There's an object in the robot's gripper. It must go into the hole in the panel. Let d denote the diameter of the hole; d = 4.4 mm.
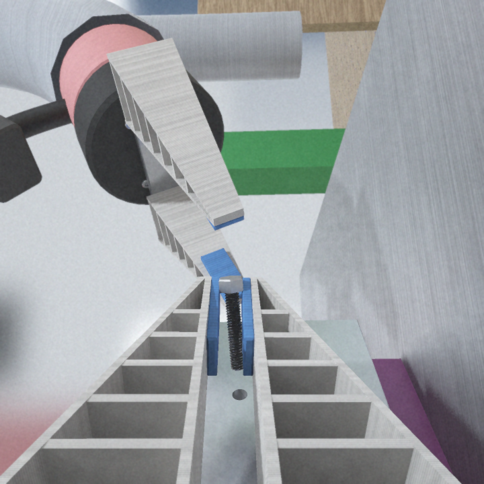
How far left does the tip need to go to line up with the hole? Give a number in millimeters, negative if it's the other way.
-0.2
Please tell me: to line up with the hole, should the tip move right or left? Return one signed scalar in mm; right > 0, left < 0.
0.2
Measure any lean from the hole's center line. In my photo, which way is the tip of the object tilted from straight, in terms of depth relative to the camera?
Toward the camera
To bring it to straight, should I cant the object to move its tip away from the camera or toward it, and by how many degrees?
Tip away from the camera, 19°
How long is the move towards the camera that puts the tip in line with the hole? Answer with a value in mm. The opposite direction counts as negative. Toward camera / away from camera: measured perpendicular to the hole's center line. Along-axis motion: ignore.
-2.8
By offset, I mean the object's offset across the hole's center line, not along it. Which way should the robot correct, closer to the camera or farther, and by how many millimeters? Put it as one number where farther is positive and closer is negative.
+2.8 mm
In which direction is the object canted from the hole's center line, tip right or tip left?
Right
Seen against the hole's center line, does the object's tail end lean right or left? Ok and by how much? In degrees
2° left
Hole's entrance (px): [239, 394]
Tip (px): [237, 368]
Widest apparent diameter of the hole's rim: 15 px
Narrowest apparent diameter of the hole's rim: 11 px
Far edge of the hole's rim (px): [239, 389]
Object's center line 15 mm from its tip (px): [233, 314]
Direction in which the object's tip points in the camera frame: [0.08, 0.99, 0.10]
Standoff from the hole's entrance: 12.0 mm
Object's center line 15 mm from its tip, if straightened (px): [235, 322]
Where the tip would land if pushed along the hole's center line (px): [239, 401]
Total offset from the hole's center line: 2.8 mm
